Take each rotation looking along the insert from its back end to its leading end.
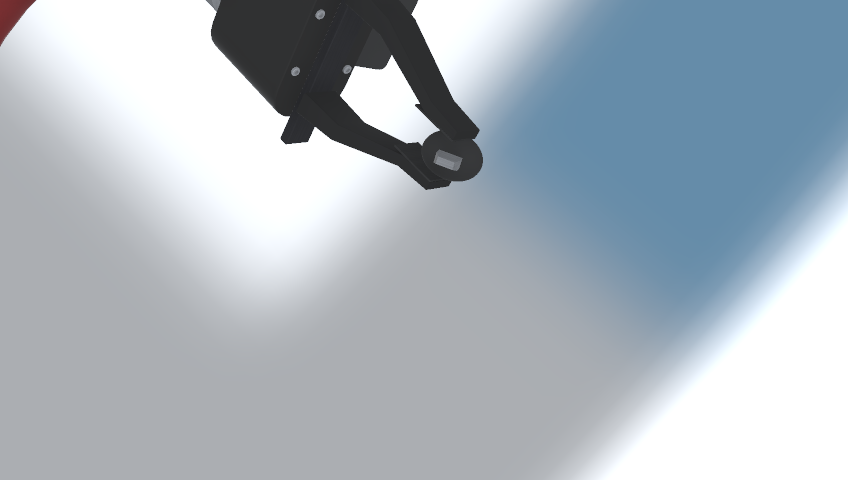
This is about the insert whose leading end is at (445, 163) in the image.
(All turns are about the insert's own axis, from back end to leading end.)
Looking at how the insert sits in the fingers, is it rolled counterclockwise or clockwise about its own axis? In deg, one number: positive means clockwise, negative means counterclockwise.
+11.0
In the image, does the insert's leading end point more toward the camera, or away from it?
Toward
